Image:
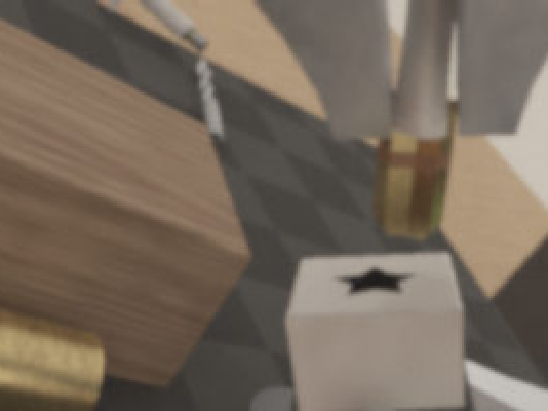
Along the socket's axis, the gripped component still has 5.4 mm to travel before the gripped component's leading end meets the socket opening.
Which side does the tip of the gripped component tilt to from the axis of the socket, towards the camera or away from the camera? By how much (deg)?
Towards, 1°

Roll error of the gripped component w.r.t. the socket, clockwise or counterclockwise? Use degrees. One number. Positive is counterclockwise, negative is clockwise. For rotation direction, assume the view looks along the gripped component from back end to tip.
-3

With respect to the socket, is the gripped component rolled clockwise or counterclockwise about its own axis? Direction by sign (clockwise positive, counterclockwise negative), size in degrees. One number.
3

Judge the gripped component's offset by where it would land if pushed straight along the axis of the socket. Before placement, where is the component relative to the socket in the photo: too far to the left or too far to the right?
It's too far to the right.

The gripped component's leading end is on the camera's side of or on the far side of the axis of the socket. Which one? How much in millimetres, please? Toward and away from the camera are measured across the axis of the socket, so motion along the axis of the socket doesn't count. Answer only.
Far side, 0.9 mm

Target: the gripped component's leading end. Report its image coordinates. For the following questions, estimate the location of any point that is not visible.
(405, 231)

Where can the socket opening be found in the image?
(374, 281)

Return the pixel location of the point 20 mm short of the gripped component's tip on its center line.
(429, 27)

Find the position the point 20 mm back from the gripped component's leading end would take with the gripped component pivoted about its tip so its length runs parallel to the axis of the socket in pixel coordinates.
(396, 25)

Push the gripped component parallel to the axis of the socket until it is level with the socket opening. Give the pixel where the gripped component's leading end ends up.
(408, 277)
